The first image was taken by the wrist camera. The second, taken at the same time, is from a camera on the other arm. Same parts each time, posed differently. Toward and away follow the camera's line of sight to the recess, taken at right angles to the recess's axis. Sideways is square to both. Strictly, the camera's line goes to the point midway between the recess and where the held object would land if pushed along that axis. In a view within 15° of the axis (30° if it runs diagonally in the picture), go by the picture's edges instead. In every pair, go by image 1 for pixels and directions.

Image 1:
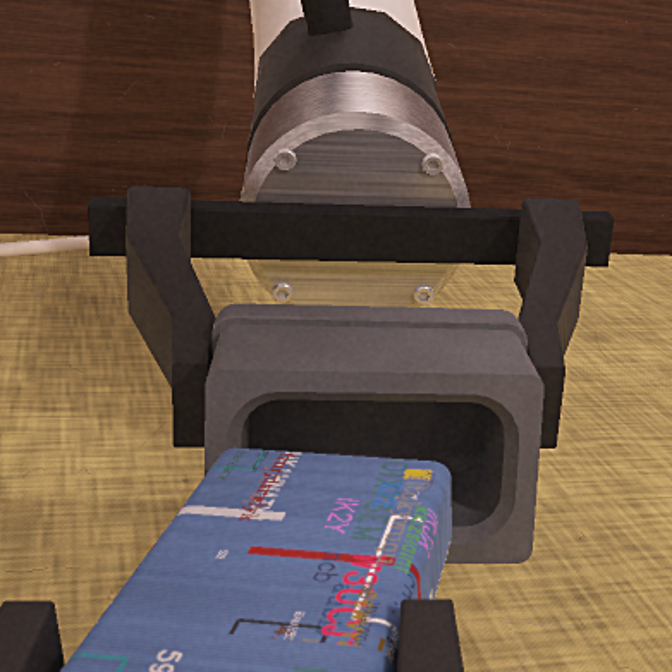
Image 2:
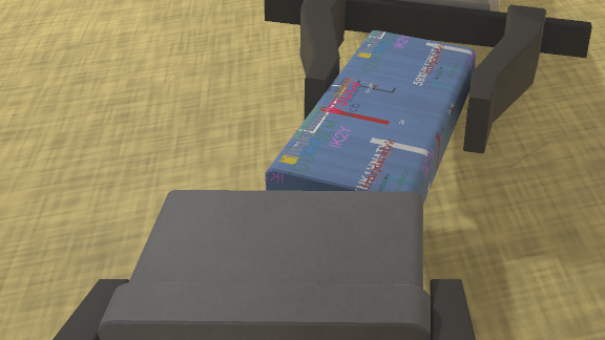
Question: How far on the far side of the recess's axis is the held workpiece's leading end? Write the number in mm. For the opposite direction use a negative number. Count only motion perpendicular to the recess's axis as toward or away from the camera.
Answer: -0.7

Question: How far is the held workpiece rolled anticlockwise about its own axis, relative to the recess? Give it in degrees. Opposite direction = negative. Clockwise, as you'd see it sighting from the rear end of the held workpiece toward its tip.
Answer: 3

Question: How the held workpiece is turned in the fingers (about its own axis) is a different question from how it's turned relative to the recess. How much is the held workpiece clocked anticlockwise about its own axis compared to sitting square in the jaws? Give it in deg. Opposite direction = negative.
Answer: 0
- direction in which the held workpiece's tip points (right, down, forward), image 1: [0.15, -0.26, 0.95]
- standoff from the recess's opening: 10.4 mm

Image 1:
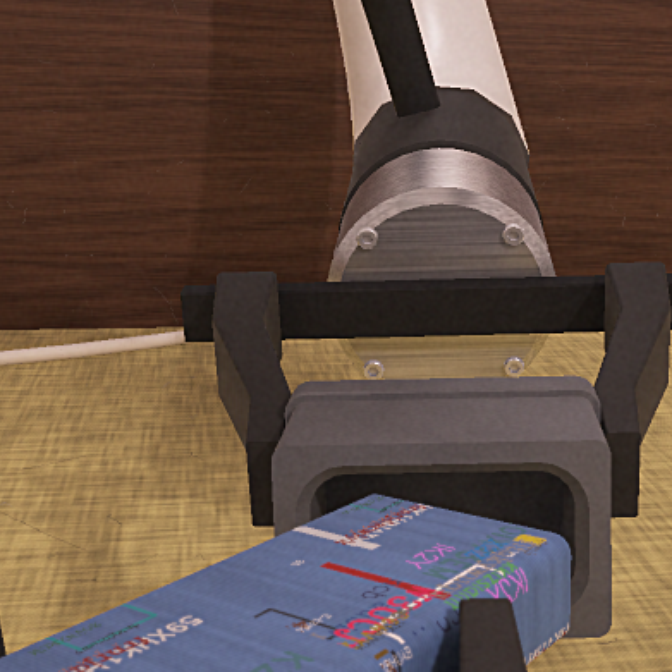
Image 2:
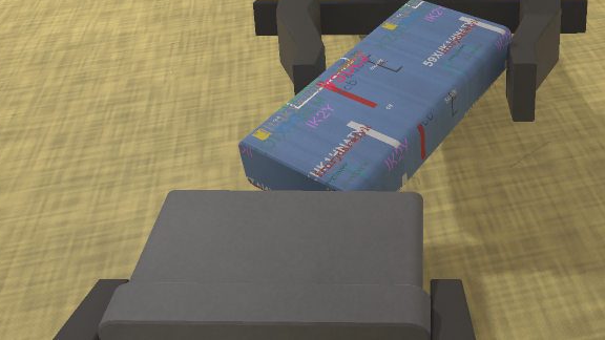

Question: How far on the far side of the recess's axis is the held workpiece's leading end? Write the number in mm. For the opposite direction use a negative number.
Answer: -3.0

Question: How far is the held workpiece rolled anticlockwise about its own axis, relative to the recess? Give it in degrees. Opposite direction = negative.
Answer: -1

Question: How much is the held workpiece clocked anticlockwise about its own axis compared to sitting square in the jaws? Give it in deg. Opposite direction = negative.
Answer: -1
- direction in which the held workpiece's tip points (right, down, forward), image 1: [0.54, -0.05, 0.84]
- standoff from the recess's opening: 13.5 mm

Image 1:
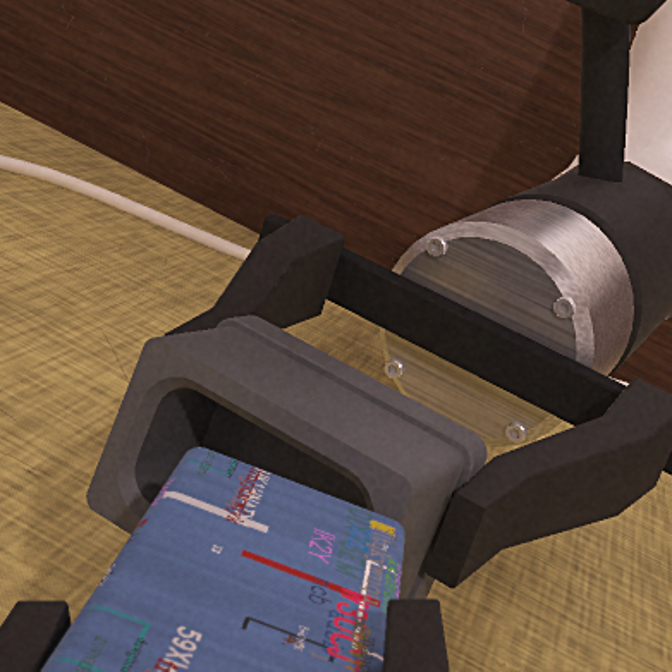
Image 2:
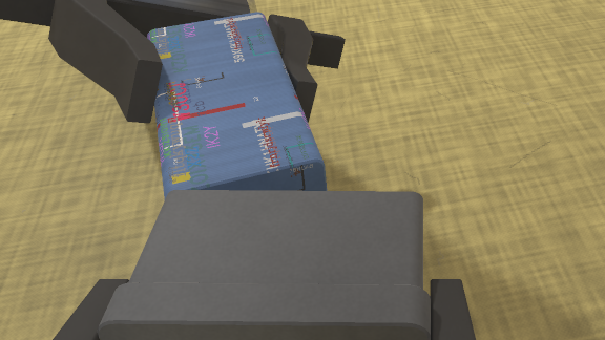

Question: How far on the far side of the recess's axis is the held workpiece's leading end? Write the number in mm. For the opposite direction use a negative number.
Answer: -10.7

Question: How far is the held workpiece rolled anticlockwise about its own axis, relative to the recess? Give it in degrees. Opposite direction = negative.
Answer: 1

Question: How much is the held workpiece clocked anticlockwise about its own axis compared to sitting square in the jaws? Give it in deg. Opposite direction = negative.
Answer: -22
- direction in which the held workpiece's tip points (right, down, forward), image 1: [0.01, -0.14, 0.99]
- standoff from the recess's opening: 9.3 mm
